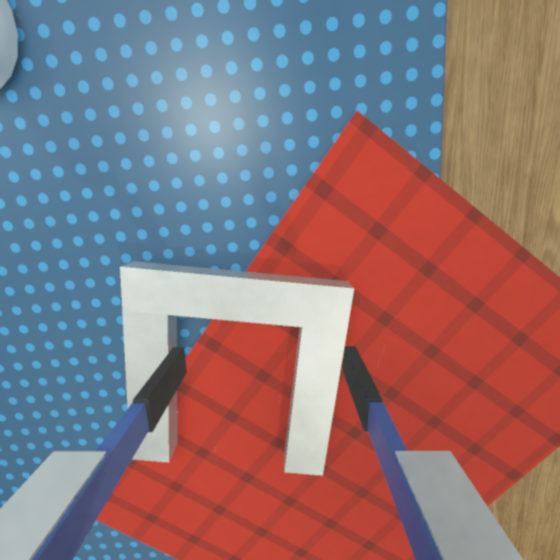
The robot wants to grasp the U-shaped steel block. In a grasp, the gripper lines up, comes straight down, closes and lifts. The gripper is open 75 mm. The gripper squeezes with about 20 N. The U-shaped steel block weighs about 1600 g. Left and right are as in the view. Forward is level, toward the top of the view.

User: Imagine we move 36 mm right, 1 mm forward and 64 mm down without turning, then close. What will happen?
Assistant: A finger hits the U-shaped steel block on the way in.
